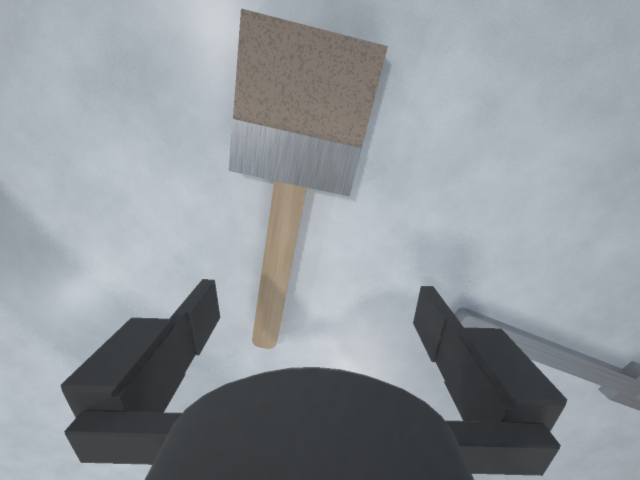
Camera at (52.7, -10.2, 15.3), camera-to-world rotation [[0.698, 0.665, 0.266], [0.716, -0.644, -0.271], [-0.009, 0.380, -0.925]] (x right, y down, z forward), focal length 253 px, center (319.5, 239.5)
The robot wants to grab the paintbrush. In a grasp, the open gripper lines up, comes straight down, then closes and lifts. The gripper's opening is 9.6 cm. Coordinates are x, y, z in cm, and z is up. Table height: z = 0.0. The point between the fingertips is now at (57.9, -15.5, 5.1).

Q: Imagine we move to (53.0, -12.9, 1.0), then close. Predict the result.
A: It's held firmly, and lifts cleanly.

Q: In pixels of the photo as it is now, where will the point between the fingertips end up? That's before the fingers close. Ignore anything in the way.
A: (291, 178)

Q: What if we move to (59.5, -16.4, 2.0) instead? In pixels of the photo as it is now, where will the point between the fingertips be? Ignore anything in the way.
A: (326, 294)

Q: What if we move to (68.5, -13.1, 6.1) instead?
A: (488, 407)

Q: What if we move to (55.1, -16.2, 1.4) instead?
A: (278, 242)

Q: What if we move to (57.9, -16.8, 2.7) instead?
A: (302, 289)

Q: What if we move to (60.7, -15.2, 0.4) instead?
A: (351, 282)

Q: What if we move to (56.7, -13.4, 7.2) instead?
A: (336, 284)

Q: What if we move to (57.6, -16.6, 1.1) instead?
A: (303, 270)

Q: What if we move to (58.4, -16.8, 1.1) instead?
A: (310, 280)
